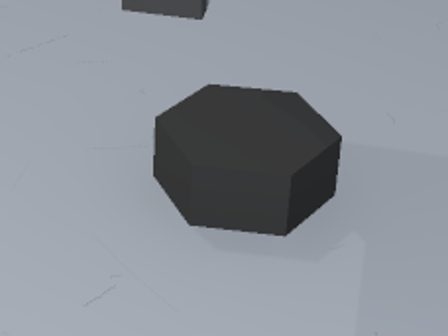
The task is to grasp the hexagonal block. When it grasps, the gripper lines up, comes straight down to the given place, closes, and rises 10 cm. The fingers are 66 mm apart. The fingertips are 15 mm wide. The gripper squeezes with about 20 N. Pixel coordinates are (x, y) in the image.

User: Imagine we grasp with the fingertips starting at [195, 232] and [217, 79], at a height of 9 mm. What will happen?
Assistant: It's held firmly, and lifts cleanly.
